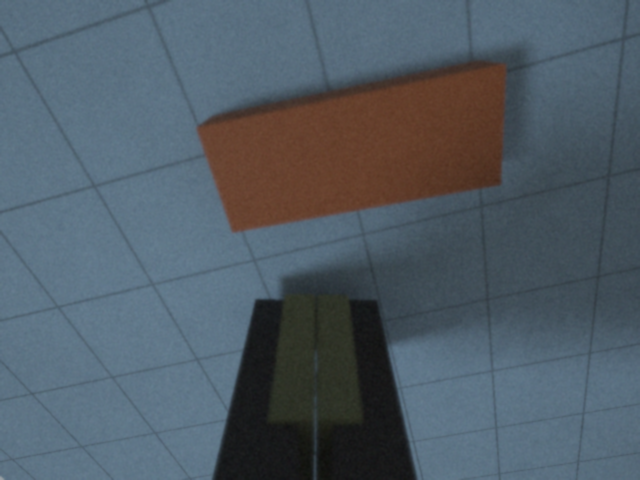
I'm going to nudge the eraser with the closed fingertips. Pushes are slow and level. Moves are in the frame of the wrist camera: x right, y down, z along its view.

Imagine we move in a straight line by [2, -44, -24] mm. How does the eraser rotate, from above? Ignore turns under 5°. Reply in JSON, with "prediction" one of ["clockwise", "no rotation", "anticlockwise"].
{"prediction": "clockwise"}
